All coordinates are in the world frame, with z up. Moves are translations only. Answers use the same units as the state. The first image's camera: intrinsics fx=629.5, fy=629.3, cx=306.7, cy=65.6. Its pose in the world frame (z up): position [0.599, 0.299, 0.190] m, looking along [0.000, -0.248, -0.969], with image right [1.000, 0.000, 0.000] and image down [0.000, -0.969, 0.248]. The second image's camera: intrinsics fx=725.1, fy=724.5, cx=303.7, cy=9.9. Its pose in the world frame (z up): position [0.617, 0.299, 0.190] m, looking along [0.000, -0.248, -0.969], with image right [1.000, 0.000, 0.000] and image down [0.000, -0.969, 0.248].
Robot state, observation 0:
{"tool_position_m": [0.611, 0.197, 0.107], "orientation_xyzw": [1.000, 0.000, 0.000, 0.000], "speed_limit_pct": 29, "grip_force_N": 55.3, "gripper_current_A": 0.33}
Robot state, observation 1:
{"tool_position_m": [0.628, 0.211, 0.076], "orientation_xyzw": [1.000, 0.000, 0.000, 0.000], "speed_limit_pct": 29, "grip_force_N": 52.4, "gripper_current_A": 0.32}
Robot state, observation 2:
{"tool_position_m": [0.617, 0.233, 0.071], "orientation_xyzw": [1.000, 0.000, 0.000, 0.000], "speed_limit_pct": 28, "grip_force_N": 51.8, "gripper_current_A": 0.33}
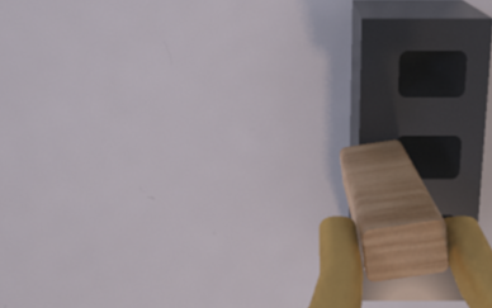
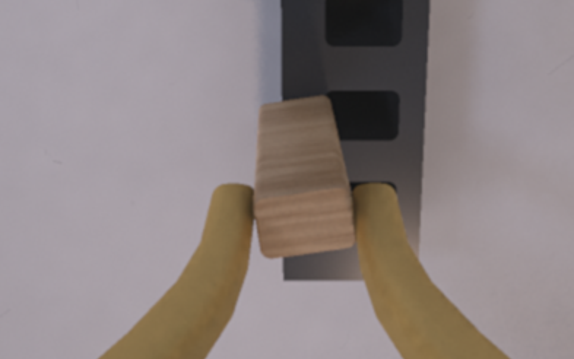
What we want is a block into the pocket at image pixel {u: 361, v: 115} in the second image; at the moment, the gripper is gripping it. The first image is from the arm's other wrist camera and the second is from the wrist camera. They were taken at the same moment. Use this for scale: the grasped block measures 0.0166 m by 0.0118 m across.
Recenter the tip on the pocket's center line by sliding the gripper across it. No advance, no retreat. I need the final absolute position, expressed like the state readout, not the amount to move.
[0.632, 0.234, 0.071]
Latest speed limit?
28%
